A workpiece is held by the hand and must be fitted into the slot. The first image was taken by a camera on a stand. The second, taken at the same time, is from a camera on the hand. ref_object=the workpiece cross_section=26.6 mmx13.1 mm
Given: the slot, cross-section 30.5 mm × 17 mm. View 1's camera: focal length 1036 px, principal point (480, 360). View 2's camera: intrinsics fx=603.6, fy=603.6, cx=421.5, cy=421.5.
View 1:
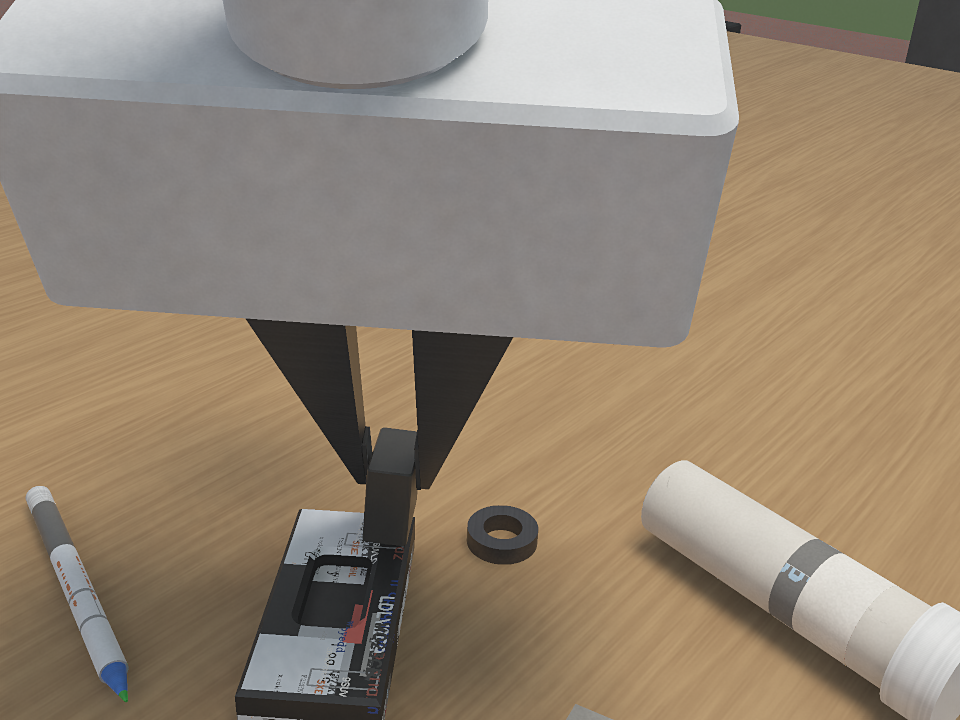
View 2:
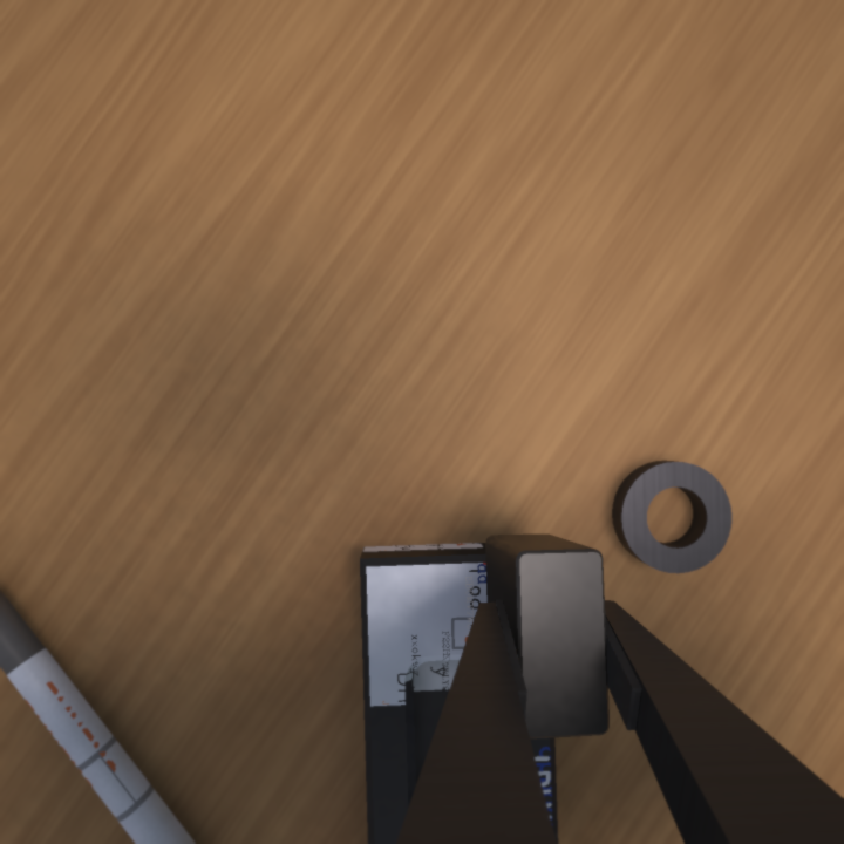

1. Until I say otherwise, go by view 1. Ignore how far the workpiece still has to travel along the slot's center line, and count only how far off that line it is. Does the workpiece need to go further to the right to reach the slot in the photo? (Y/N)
N
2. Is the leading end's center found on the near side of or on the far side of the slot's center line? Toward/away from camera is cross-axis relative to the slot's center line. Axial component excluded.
far side
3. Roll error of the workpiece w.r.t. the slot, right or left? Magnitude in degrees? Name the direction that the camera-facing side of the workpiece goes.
1° left
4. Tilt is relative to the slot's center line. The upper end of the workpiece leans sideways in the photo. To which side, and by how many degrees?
Right, 4°
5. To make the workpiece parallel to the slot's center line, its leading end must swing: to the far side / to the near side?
far side
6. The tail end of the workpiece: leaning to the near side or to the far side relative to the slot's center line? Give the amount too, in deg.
4° to the far side
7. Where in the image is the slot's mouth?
(336, 585)
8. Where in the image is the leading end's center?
(390, 520)
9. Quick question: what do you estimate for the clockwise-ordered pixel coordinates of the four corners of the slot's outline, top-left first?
(316, 549), (373, 553), (357, 625), (295, 620)
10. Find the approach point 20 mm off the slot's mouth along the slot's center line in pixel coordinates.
(334, 529)
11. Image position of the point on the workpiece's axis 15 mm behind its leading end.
(393, 477)
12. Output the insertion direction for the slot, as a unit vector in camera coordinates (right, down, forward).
[-0.04, 0.88, 0.48]
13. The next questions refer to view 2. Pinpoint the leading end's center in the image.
(521, 606)
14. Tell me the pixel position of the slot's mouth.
(459, 743)
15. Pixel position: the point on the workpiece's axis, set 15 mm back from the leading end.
(544, 626)
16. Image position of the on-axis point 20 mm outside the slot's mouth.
(471, 809)
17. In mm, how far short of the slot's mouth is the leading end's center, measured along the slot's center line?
4 mm
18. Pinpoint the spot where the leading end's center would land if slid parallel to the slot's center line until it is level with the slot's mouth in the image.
(517, 600)
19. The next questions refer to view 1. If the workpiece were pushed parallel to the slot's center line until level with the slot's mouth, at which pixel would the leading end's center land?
(390, 529)
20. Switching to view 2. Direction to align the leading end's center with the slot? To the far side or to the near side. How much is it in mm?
22 mm to the far side
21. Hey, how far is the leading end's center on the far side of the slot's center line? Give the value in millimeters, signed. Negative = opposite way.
-22
